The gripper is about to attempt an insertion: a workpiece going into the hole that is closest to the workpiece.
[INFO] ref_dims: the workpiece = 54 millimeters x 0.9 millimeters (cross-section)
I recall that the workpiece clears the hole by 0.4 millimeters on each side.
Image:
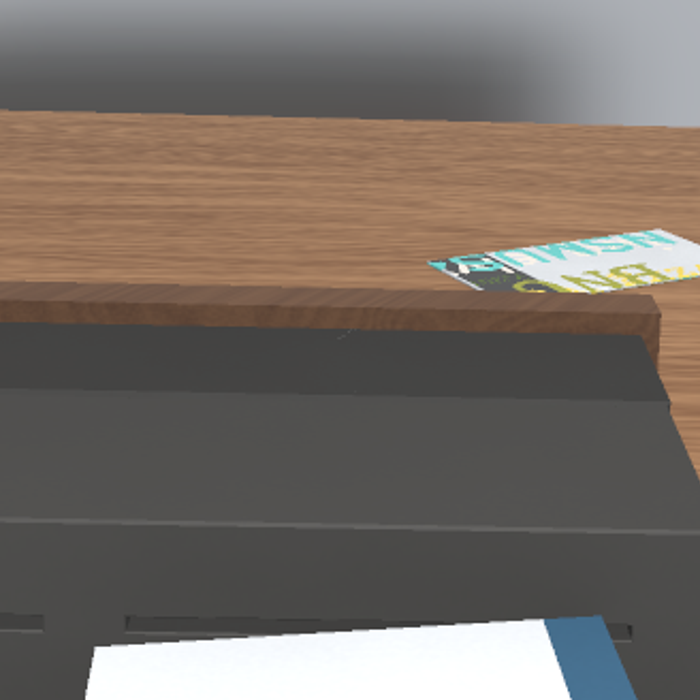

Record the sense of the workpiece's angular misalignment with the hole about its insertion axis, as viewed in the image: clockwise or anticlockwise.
anticlockwise
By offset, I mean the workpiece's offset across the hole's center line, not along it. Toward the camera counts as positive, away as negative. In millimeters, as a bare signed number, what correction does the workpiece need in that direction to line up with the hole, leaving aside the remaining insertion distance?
-1
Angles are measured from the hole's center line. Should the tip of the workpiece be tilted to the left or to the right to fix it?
The tip should be tilted to the right.
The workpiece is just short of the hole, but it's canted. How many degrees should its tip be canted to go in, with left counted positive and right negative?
-5°
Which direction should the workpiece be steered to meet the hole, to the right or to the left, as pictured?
It should be steered to the right.
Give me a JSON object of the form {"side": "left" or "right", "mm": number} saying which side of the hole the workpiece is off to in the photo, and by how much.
{"side": "left", "mm": 3}
